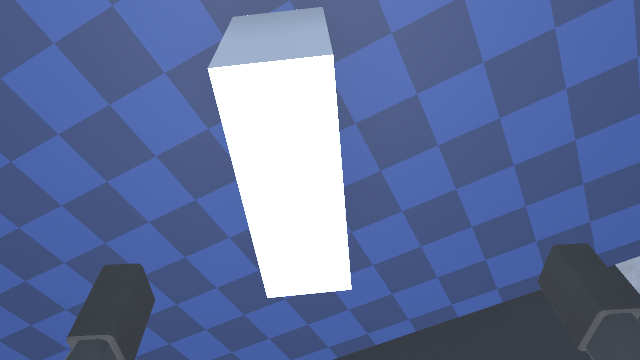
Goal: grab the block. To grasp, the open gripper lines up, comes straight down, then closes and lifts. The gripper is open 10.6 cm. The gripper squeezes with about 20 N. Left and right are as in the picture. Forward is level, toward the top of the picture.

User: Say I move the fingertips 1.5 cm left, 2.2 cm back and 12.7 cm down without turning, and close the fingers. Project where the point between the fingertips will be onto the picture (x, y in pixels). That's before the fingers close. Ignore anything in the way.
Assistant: (295, 126)

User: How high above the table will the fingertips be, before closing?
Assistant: 0.2 cm

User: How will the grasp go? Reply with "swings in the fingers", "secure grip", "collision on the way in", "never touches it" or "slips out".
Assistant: secure grip

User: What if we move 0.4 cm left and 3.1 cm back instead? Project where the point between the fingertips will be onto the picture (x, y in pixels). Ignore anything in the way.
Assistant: (333, 342)

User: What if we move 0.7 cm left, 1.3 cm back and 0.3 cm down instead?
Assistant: (323, 296)

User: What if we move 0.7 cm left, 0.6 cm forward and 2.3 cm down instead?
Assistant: (318, 201)

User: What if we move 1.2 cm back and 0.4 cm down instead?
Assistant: (346, 291)
